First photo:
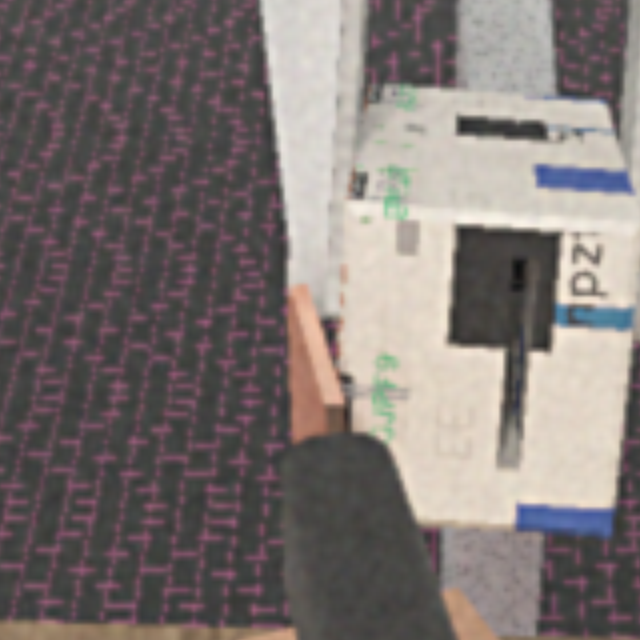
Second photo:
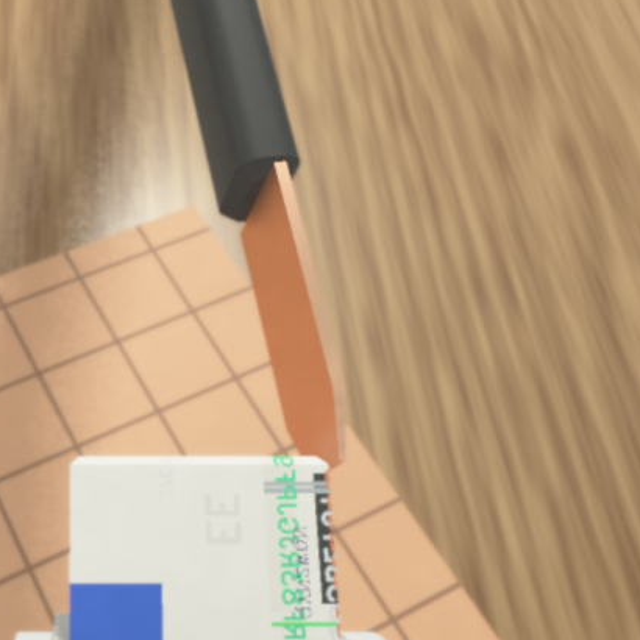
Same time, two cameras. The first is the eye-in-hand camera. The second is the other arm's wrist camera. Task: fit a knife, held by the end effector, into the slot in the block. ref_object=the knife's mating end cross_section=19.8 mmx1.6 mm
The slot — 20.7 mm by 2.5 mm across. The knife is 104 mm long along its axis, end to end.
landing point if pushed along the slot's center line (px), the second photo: [329, 474]
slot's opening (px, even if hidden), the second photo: [160, 473]
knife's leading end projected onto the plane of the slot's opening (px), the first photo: [294, 359]
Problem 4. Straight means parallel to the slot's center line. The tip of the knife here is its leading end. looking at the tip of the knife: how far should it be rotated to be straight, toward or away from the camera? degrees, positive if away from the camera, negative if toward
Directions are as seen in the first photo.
+3°
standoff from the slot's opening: 0.5 mm
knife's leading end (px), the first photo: [294, 361]
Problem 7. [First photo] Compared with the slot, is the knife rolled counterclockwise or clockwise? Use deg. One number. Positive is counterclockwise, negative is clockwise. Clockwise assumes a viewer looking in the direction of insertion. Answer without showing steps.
4
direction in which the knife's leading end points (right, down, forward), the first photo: [-0.14, -0.52, 0.84]
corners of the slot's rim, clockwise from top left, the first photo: [512, 257], [538, 259], [520, 470], [495, 469]
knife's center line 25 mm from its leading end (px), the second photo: [283, 290]
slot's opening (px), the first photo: [516, 366]
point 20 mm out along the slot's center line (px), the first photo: [521, 427]
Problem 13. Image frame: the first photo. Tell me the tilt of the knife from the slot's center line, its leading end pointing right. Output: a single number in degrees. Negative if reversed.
-9
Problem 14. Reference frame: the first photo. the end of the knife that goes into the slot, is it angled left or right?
left
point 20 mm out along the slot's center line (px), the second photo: [156, 321]
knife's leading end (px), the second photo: [328, 470]
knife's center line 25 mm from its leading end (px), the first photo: [320, 456]
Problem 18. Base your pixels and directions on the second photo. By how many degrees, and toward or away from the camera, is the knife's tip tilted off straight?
2 degrees, toward the camera.
